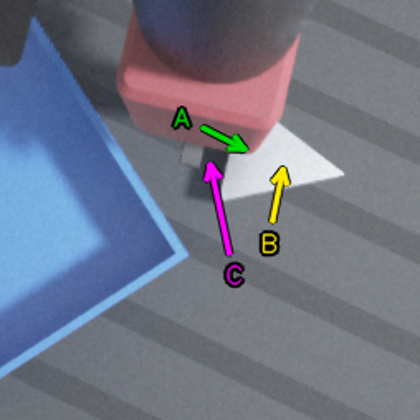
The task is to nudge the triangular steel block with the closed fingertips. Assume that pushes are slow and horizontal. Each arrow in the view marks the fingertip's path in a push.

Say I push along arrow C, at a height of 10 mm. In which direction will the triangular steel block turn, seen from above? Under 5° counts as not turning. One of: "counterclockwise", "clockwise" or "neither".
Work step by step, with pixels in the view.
The push goes from (229, 253) to (210, 165).
In the view, it goes mostly up.
The center of mass is at (266, 159).
The push's line passes left of the center of mass.
Pushing up, left of the center of mass, turns it clockwise.
Answer: clockwise
